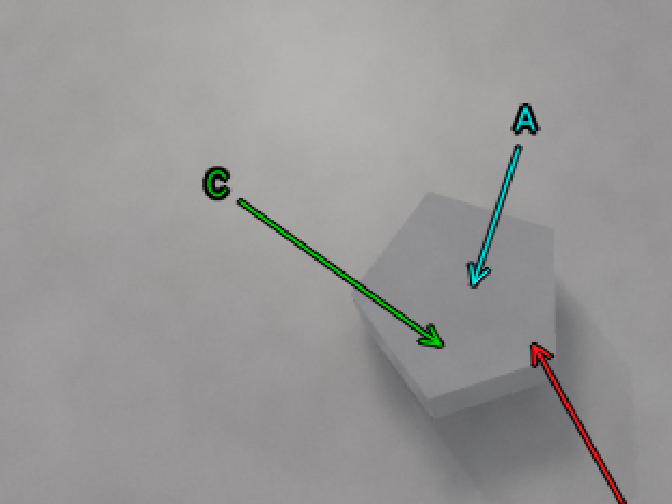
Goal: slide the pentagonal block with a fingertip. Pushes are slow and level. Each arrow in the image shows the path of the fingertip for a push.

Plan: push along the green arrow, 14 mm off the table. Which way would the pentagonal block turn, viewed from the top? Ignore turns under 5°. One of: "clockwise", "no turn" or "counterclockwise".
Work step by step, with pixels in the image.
The push goes from (240, 201) to (439, 344).
In the image, it goes mostly right.
The center of mass is at (464, 308).
The push's line passes below the center of mass.
Pushing right, below the center of mass, turns it counterclockwise.
Answer: counterclockwise
